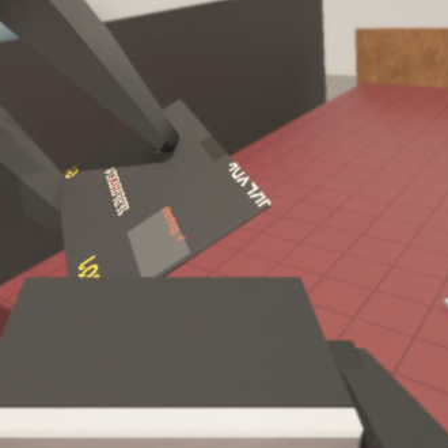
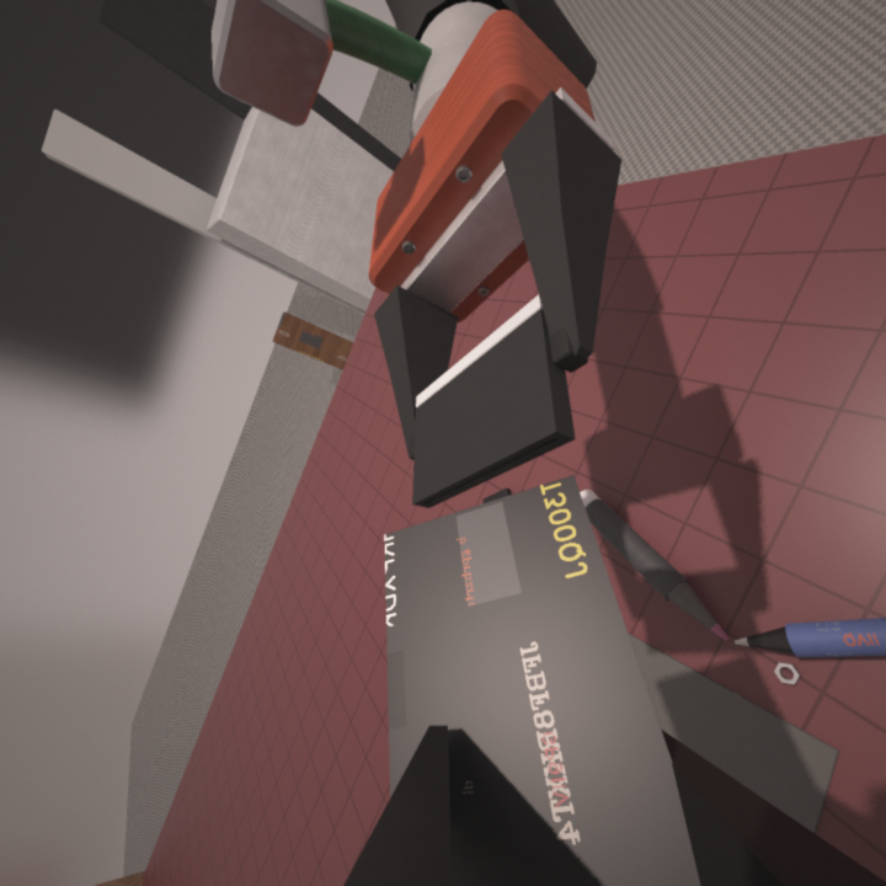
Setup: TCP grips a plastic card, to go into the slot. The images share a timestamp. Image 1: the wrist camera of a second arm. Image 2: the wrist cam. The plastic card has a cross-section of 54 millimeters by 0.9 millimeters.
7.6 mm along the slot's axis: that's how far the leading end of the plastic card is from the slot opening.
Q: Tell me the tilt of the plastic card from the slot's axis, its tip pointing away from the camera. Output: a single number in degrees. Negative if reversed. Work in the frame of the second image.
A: 11
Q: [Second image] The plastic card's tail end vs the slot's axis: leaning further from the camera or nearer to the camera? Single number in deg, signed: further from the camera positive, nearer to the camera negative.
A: -11
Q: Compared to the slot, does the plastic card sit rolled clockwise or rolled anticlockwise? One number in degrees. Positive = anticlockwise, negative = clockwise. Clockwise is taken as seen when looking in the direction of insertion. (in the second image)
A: -31
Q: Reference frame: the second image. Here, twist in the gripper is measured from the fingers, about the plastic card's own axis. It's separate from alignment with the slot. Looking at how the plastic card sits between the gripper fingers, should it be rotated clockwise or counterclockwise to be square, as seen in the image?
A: Clockwise
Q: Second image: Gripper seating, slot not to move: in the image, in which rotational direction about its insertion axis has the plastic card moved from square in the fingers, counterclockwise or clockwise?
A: Counterclockwise
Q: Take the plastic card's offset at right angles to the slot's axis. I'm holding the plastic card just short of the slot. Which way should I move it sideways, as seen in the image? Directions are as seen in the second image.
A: Right.
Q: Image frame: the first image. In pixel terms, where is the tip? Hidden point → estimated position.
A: [174, 269]
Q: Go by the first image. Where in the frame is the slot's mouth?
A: [162, 289]
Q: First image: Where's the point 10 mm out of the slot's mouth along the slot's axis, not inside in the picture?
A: [162, 264]
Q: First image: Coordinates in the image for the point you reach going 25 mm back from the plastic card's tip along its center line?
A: [152, 217]
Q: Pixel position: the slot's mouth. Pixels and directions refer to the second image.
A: [480, 477]
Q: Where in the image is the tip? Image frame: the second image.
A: [474, 506]
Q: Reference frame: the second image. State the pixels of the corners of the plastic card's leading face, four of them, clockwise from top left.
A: [389, 532], [568, 476], [568, 477], [390, 534]
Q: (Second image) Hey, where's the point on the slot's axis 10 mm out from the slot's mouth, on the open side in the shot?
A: [481, 513]
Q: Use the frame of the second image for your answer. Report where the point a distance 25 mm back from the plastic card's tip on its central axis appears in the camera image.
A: [489, 601]
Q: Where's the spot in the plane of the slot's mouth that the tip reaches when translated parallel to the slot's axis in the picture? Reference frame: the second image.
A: [473, 480]
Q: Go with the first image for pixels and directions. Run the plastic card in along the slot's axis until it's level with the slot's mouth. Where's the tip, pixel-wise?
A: [174, 288]
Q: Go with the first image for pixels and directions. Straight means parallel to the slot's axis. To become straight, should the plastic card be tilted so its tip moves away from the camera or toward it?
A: It should be tilted so its tip moves toward the camera.
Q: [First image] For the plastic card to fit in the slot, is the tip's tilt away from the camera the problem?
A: Yes
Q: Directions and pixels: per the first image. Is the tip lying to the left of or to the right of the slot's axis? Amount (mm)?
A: 2.6 mm right
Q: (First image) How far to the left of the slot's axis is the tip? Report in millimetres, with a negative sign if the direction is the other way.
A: -2.6
